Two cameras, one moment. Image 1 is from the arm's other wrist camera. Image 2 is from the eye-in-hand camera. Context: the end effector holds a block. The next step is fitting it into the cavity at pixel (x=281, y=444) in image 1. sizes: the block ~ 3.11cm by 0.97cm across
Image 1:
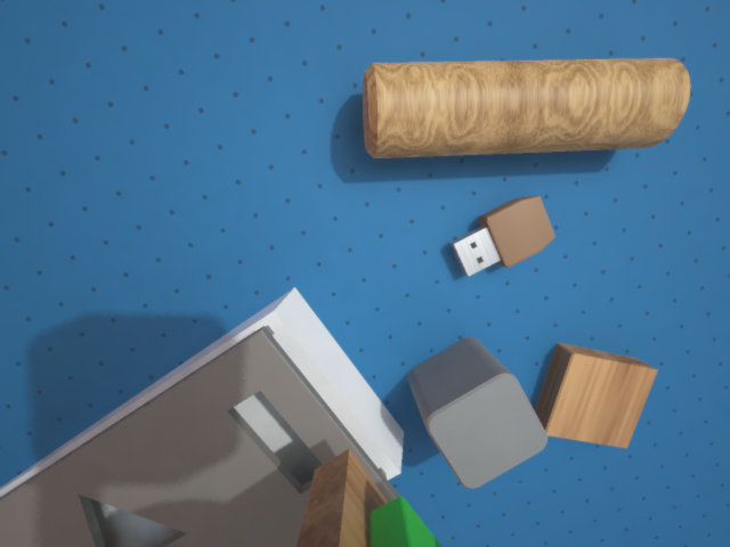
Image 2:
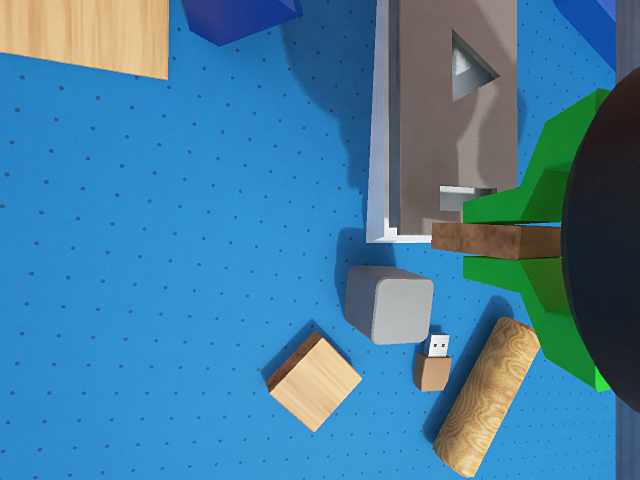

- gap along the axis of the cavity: 14.1 mm
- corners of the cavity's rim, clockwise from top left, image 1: (226, 411), (260, 390), (332, 475), (300, 493)
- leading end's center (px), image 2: (459, 235)
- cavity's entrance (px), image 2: (469, 198)
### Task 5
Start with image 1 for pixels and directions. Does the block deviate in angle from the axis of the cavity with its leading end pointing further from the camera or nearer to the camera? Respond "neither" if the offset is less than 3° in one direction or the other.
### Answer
further
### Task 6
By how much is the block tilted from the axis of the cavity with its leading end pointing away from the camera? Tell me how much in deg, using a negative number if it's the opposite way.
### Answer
8
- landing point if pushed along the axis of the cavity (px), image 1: (369, 463)
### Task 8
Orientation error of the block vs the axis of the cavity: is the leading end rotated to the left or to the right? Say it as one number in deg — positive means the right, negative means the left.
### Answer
2
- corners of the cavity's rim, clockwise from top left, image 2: (439, 184), (497, 188), (497, 212), (439, 210)
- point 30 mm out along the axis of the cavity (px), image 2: (532, 189)
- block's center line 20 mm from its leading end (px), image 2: (508, 239)
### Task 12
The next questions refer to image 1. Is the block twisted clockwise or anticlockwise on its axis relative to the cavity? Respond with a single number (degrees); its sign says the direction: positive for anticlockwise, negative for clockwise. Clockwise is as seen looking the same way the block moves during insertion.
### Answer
0
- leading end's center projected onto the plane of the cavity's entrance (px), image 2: (435, 235)
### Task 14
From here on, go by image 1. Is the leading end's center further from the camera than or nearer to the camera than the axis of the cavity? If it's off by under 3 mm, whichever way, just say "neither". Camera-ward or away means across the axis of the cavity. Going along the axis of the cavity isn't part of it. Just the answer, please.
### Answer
neither
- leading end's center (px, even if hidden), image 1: (368, 508)
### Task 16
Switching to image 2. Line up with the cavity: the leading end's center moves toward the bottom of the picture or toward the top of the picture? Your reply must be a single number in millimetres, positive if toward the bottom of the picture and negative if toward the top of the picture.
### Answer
-14.7
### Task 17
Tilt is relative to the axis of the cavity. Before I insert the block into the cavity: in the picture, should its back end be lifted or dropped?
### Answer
Lifted
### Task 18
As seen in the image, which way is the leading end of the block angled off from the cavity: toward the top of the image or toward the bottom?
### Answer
top
